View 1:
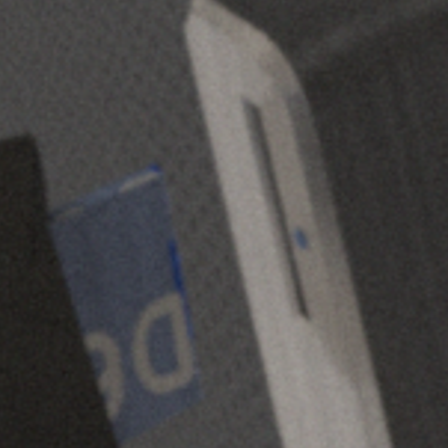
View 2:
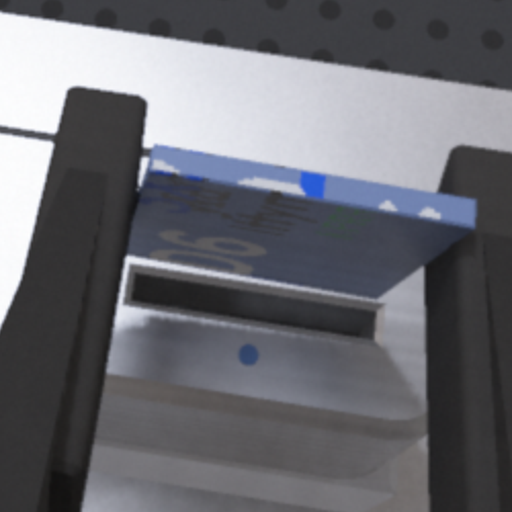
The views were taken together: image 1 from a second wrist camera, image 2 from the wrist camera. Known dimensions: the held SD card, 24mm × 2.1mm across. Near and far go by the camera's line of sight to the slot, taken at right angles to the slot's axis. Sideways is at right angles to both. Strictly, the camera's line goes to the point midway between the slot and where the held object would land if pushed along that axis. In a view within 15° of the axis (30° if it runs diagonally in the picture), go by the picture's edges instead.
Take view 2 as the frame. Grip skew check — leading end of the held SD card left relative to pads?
yes
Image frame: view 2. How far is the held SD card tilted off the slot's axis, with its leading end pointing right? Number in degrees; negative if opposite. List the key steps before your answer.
Leading end at (250, 266)
30 mm back along its center line: (309, 191)
If it were straight, that would be at (284, 171)
The difference has a component of 24.4 px right
At about 13.45 px/mm, that's 24.4 / 13.45 = 1.8 mm
Its tail end leans asin(1.8 / 30) = 3° that way, so its leading end points left
=> -3
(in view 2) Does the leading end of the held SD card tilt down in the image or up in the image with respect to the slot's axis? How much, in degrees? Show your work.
Leading end at (250, 266)
30 mm back along its center line: (309, 191)
If it were straight, that would be at (284, 171)
The difference has a component of 20.0 px down in the image
At about 13.3 px/mm, that's 20.0 / 13.3 = 1.5 mm
Its tail end leans asin(1.5 / 30) = 3° that way, so its leading end points up in the image
=> up, 3 degrees
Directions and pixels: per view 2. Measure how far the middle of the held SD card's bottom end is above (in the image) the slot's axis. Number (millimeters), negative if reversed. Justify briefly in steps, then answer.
Leading end at (250, 266), slot at (254, 304)
Gap along the axis ≈ 12.7 mm
Pushed straight in, it lands at (239, 296)
Its miss has a component of 8.2 px up in the image
Scale that way ≈ 10.2 px/mm
Offset = 8.2 / 10.2 = 0.8 mm
=> 0.8
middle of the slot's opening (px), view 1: (276, 215)
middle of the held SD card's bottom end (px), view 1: (179, 280)
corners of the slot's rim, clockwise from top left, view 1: (243, 101), (257, 111), (310, 332), (295, 317)
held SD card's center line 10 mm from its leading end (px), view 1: (98, 320)
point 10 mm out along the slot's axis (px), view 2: (263, 281)
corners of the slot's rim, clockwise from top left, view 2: (134, 270), (378, 309), (375, 339), (130, 299)
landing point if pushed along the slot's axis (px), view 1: (277, 226)
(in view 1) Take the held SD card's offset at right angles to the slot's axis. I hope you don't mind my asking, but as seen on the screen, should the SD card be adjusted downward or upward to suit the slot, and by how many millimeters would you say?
Upward, 0.9 mm
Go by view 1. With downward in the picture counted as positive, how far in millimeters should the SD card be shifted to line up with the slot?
-0.9 mm
